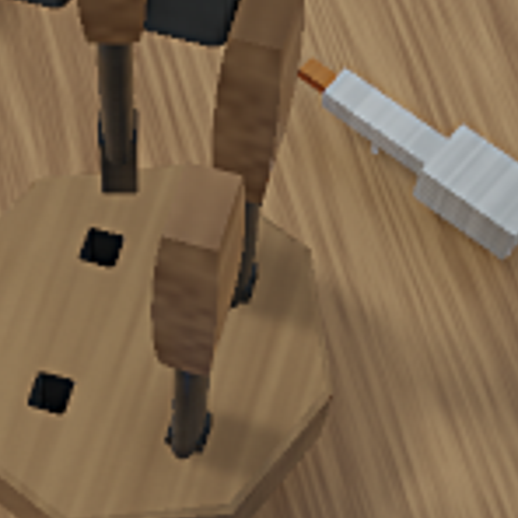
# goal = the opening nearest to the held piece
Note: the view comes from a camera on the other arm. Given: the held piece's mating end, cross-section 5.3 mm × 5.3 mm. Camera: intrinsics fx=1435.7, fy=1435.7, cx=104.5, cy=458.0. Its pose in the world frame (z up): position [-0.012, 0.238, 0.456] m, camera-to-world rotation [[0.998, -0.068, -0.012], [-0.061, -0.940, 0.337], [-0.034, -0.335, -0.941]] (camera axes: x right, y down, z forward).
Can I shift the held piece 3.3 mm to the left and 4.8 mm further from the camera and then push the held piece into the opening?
No. That move goes the wrong way. Swing the held piece's tail end 6.1° further from the camera, pivoting on its leading end. Twist it 17.9° clockwise, as seen from its tail end. Move the held piece 3.3 mm to the left and 4.8 mm nearer to the camera. Then push it straight in.

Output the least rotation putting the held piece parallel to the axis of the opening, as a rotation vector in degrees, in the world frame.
[-6, 0, 0]

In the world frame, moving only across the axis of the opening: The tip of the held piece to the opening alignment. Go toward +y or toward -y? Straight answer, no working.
-y

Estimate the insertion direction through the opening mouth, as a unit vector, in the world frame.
[0.00, 0.00, -1.00]

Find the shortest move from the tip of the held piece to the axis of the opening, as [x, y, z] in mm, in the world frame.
[-3.4, -4.8, 0.0]
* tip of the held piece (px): (119,177)
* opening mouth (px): (101,247)
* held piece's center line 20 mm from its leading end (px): (117,113)
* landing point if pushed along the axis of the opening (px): (121,218)
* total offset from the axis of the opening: 5.9 mm
